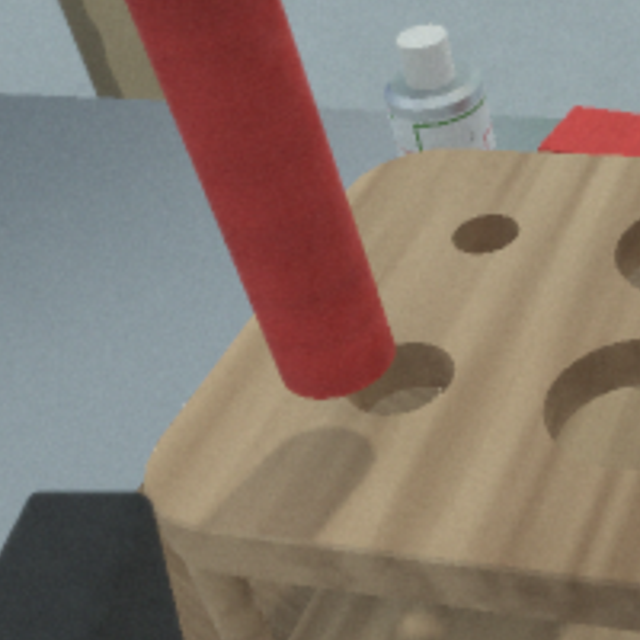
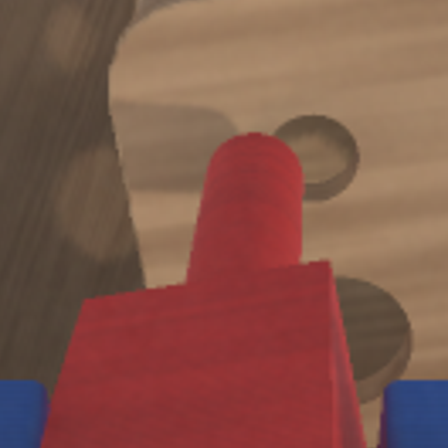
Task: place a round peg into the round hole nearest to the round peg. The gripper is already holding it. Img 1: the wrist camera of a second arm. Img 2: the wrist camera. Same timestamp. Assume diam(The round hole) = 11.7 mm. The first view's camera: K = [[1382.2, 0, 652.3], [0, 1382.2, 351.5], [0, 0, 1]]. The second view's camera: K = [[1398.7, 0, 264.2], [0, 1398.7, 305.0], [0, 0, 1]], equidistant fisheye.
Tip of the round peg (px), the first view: (338, 359)
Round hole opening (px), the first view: (400, 377)
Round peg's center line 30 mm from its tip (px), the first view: (240, 95)
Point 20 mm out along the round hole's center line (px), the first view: (353, 220)
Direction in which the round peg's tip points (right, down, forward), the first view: [0.12, 0.74, 0.66]
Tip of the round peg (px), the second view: (254, 178)
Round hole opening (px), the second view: (311, 159)
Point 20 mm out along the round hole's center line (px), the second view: (318, 224)
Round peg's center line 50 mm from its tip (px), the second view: (230, 396)
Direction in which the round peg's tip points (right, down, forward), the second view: [0.04, -0.46, 0.89]
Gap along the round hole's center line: 8.2 mm
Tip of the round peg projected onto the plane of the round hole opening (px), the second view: (254, 153)
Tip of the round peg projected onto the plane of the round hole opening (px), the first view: (358, 420)
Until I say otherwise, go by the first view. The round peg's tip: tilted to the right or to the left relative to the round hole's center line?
Right
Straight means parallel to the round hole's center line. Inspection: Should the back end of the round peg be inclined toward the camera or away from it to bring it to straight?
The back end should be inclined 1.7° away from the camera.
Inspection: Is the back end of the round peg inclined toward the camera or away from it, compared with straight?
The back end is inclined 1.7° toward the camera.
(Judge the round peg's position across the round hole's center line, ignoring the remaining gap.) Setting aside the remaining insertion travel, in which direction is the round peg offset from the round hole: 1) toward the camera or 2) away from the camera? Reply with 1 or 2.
1
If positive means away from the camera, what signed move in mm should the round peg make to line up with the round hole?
+4.7 mm
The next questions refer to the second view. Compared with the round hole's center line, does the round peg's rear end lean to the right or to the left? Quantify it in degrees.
Left, 2.4°
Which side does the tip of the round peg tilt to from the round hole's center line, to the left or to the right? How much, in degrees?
Right, 2.4°
